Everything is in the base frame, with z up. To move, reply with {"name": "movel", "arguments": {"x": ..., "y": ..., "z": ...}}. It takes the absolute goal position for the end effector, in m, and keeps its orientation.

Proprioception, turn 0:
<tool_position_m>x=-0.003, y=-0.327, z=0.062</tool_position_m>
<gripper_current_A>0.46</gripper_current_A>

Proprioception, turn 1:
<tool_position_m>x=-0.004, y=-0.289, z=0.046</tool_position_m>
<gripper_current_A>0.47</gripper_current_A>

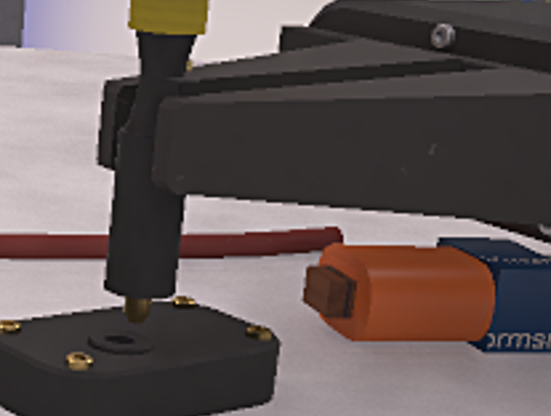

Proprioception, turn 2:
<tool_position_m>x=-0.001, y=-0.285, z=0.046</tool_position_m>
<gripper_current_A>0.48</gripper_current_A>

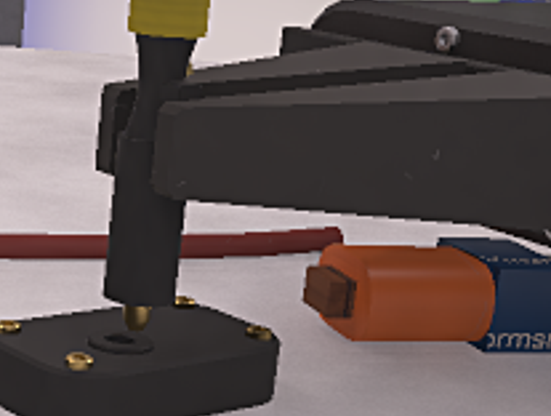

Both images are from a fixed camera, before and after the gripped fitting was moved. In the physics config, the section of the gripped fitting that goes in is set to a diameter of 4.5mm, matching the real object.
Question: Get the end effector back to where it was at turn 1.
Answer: {"name": "movel", "arguments": {"x": -0.004, "y": -0.289, "z": 0.046}}
